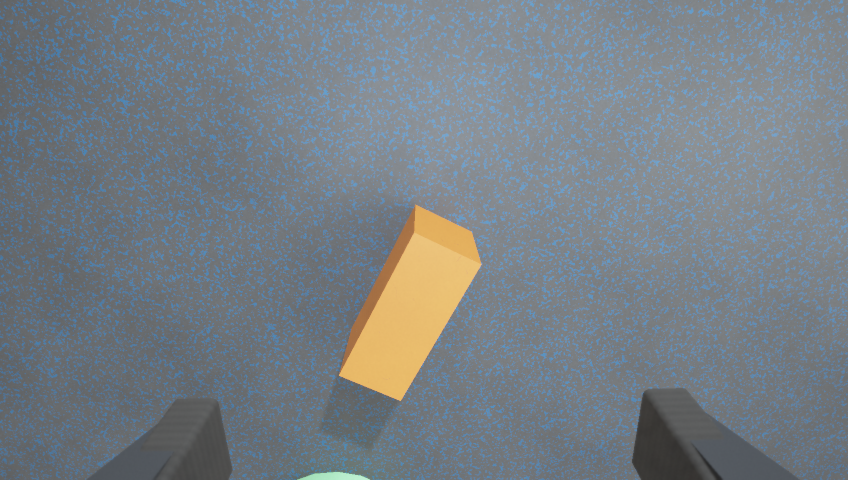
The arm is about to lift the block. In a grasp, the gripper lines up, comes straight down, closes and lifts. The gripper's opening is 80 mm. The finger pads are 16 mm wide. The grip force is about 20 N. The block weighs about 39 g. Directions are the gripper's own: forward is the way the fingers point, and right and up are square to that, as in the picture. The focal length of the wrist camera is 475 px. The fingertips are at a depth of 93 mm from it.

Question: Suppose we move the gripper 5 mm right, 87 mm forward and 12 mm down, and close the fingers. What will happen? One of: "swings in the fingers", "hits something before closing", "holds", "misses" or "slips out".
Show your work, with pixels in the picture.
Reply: Open fingertips: [334, 292] and [547, 288]
Their height above the table: 8 mm
Way in: clear.
The fingers overlap it by 24 mm from their tips.
Width at the pads: 28 mm
Once gripped, the pads press on it head-on.
Weight: about 39 g
Center of mass: [408, 300], 0 mm horizontally from the middle of where it's gripped
The pads can hold that.
Answer: holds

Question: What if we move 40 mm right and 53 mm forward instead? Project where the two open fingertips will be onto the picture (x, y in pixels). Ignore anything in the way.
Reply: [426, 303] and [693, 297]
